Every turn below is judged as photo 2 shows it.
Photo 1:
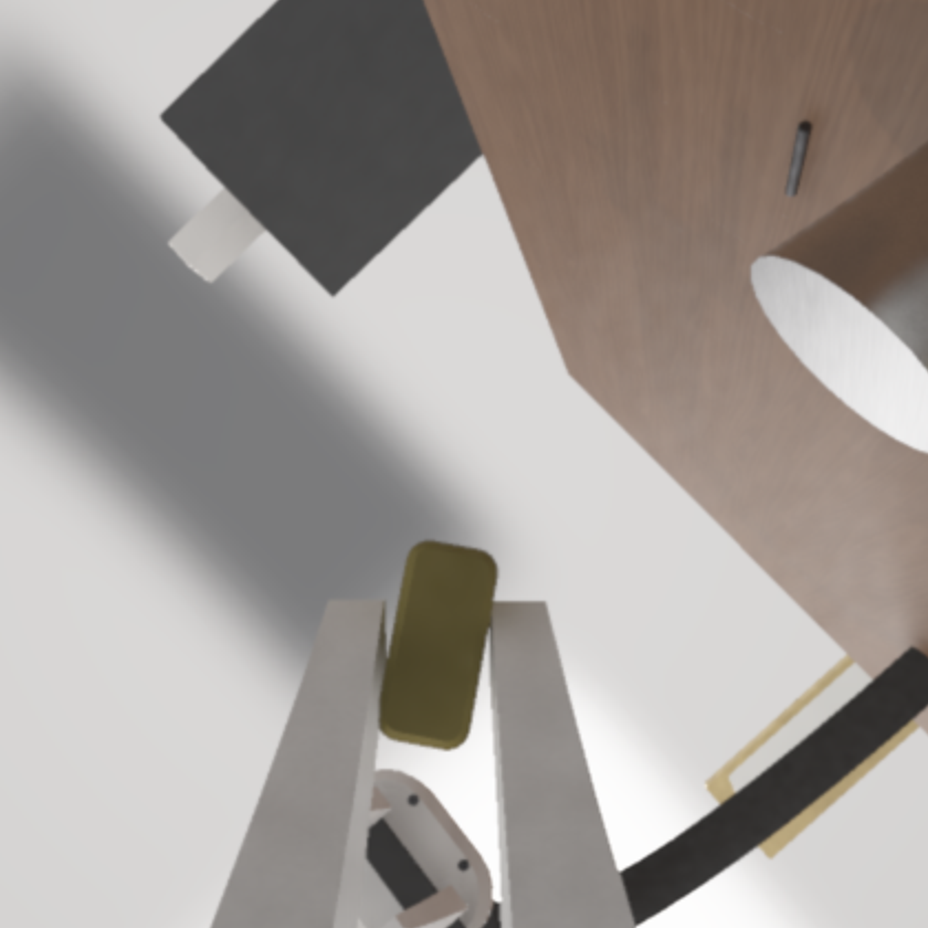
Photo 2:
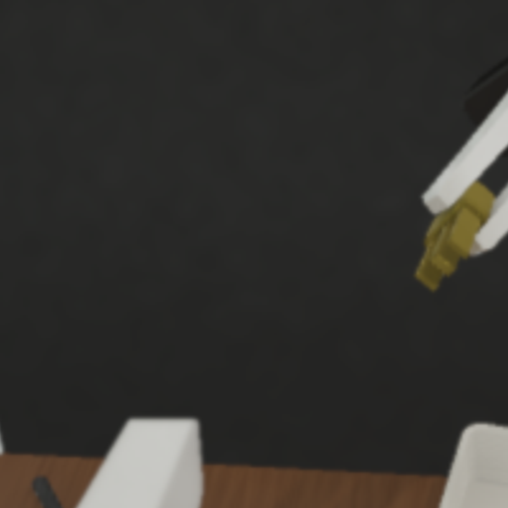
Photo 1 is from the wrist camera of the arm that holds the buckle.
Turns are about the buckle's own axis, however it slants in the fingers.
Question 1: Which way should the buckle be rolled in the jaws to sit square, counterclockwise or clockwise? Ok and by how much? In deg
clockwise, 10 degrees
